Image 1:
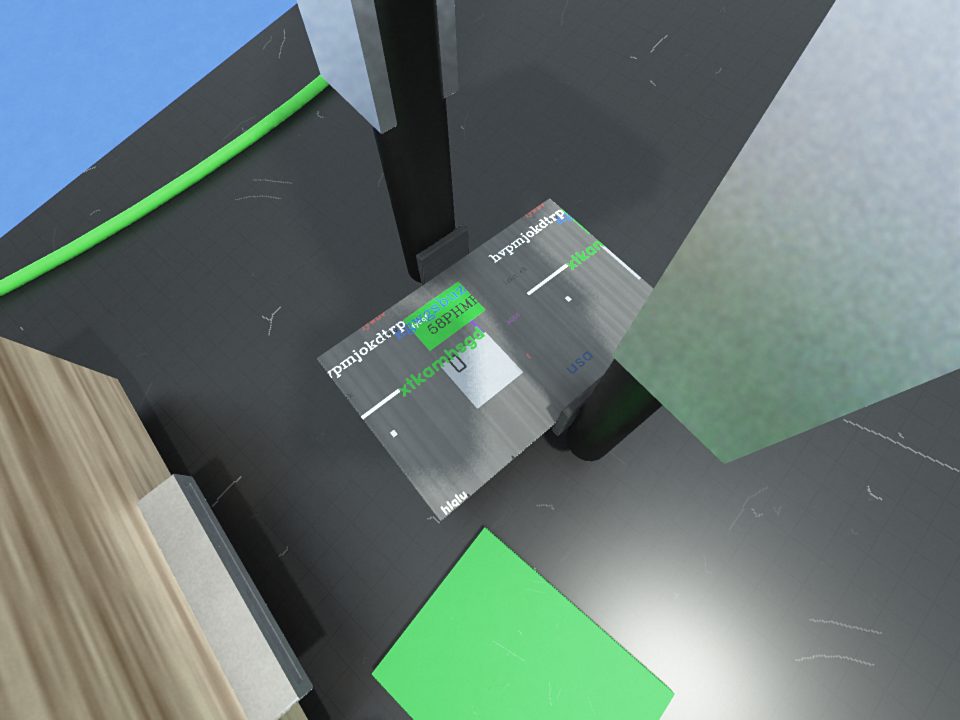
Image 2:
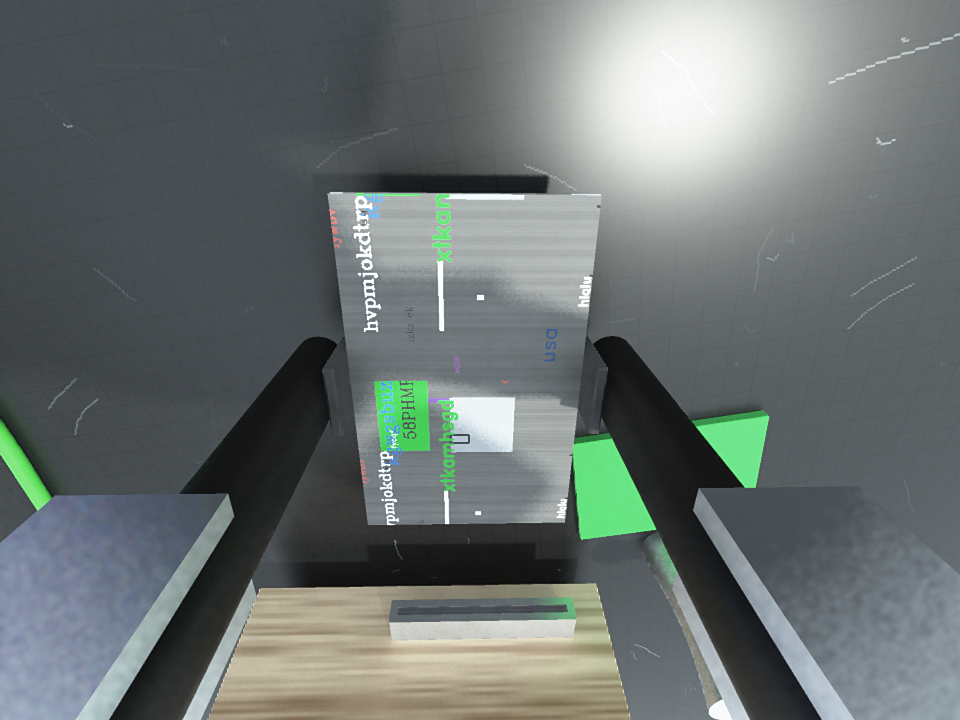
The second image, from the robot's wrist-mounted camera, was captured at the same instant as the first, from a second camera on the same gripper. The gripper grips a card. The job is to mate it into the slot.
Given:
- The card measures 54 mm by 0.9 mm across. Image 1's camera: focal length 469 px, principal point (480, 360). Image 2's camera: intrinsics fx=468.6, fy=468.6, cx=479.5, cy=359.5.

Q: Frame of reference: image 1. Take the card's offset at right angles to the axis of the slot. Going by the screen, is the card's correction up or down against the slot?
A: The correction is down on the screen.

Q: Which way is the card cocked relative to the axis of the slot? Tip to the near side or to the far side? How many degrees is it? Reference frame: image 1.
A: 6° to the near side

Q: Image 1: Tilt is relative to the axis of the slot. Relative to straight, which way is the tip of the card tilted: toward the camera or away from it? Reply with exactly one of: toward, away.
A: toward
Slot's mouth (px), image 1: (239, 575)
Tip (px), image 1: (374, 434)
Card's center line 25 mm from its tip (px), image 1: (452, 375)
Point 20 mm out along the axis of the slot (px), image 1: (308, 517)
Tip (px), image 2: (466, 523)
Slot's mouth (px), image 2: (483, 609)
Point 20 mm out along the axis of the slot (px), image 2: (484, 571)
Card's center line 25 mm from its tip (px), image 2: (466, 448)
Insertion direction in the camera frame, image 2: [-0.02, 0.85, 0.52]
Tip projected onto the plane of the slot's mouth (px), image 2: (466, 615)
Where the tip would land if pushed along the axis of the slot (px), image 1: (224, 556)

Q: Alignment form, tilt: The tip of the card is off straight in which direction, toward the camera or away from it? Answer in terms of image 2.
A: The tip is off straight by 6° toward the camera.

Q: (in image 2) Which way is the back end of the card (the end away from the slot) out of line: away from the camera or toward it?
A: Away from the camera
